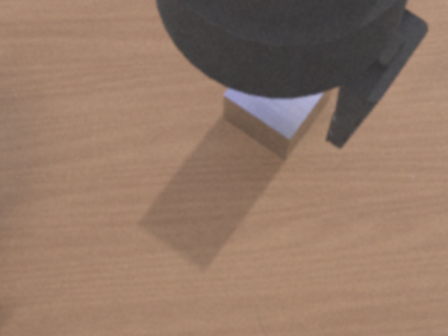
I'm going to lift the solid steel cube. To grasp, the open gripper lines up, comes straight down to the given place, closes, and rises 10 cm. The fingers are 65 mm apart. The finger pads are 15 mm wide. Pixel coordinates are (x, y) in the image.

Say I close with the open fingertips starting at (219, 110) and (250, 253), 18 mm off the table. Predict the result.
A finger hits the solid steel cube on the way in.
